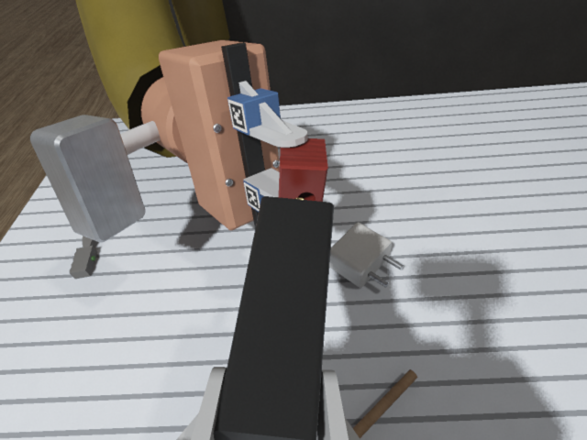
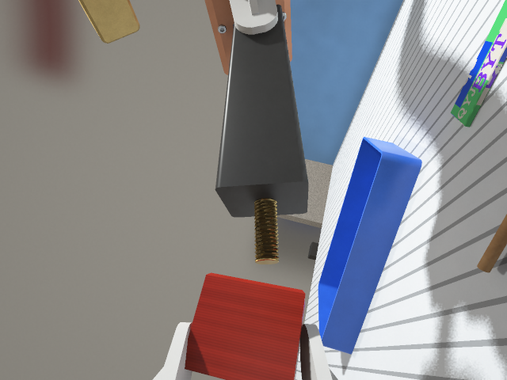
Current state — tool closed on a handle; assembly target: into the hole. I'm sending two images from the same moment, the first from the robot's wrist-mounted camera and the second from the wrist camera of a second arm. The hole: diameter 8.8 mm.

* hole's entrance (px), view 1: (306, 199)
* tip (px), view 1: (298, 204)
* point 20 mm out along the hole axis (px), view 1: (307, 228)
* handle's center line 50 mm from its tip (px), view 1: (288, 276)
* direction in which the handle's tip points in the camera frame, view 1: [0.07, -0.52, 0.85]
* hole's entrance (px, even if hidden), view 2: (274, 293)
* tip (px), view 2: (267, 262)
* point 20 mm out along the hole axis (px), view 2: (284, 234)
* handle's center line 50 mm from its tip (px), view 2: (263, 131)
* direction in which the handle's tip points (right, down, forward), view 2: [0.02, 0.91, -0.42]
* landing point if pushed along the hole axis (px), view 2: (262, 288)
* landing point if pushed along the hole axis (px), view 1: (298, 193)
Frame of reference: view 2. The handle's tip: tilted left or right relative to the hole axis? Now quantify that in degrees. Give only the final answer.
right, 13°
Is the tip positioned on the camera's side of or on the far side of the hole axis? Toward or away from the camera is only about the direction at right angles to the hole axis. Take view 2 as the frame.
camera's side
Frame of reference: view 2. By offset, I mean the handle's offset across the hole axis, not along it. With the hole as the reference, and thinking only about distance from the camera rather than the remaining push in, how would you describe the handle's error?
Closer to the camera than the target
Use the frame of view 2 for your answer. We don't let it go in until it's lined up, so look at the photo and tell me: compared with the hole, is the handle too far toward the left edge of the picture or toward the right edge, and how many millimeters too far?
Toward the left edge, 4.0 mm
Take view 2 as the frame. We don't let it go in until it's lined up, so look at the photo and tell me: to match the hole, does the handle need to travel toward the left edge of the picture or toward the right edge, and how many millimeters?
Toward the right edge, 4.0 mm
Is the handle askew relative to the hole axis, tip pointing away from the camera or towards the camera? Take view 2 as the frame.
away
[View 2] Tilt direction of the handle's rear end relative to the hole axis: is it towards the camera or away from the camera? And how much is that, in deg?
towards, 4°
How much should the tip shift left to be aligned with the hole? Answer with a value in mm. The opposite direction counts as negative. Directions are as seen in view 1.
-3.7
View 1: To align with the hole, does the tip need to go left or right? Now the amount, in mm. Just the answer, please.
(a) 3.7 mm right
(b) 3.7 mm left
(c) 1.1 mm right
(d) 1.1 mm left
a
